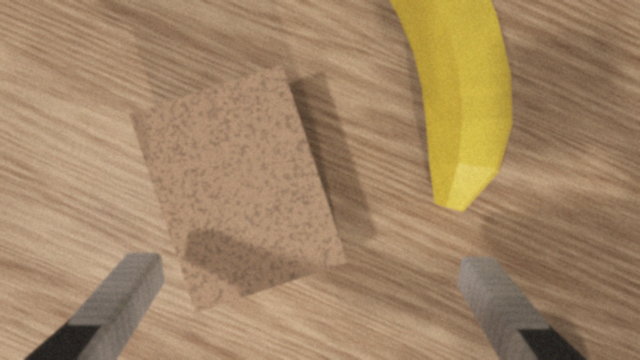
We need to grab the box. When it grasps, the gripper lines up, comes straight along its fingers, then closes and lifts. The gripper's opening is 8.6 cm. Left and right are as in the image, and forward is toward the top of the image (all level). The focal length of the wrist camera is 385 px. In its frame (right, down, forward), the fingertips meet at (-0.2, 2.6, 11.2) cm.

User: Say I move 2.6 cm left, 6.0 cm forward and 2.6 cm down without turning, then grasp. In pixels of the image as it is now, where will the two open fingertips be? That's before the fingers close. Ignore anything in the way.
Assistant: (118, 82) and (360, 87)

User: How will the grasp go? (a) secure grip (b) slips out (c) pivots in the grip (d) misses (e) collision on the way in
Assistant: b
